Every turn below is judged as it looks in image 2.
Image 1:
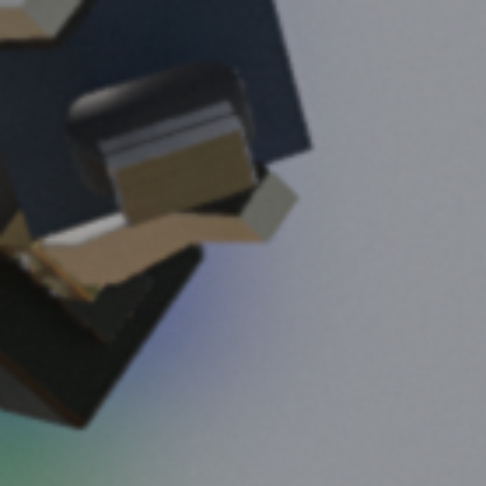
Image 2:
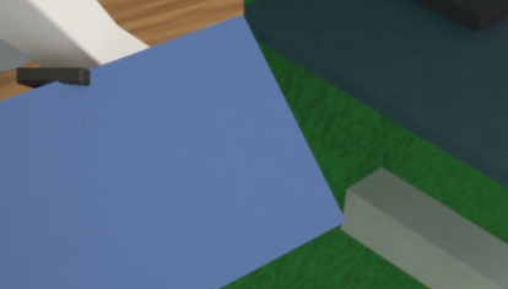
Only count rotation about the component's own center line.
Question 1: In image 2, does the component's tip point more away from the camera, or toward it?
Away
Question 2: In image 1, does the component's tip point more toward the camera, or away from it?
Toward
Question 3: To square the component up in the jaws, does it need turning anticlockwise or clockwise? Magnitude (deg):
27.1° clockwise
